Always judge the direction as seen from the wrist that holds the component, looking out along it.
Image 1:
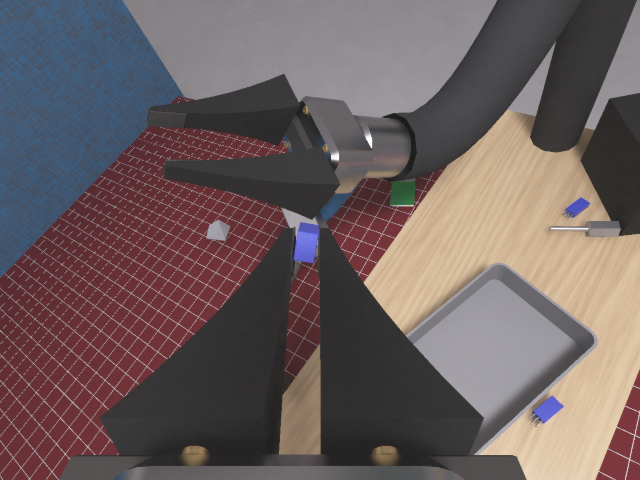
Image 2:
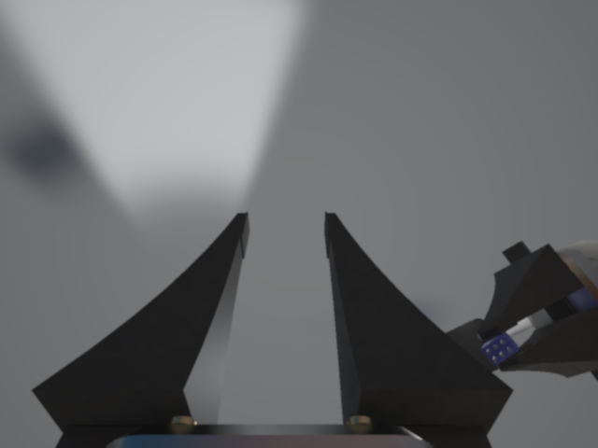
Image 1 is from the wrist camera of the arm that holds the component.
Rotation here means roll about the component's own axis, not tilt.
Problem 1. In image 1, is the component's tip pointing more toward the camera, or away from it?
Away
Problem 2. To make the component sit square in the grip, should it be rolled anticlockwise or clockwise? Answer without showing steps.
Anticlockwise
